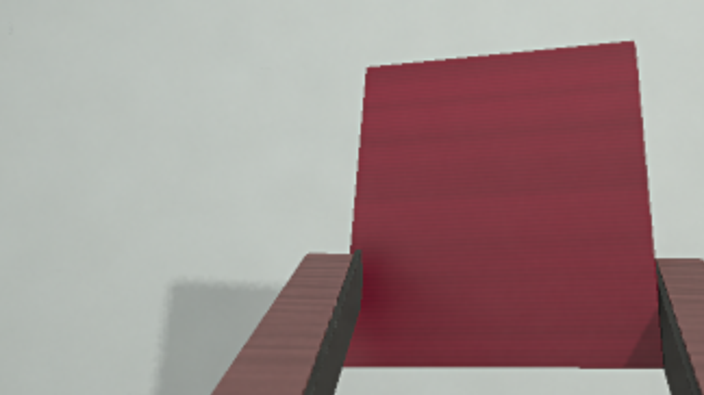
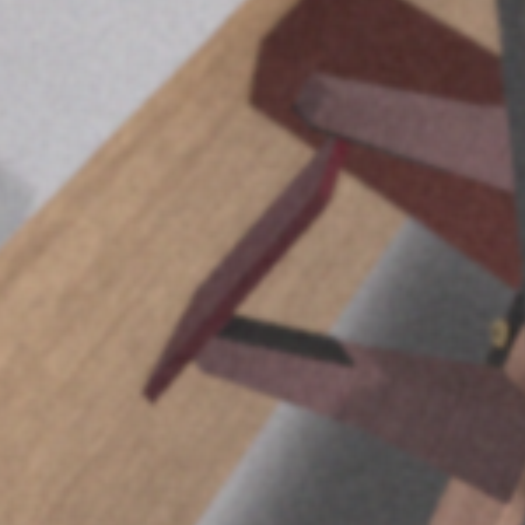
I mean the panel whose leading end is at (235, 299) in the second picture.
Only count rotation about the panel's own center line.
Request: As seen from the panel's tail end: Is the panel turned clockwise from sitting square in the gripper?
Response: no
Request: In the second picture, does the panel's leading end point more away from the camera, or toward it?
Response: toward
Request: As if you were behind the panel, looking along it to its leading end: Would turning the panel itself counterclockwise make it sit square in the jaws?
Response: no
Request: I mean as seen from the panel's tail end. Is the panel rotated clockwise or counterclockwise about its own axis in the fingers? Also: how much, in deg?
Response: counterclockwise, 15 degrees
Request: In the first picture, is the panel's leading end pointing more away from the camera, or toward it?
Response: away
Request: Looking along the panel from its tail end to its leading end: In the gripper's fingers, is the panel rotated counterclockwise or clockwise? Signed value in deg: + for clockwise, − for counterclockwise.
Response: -15
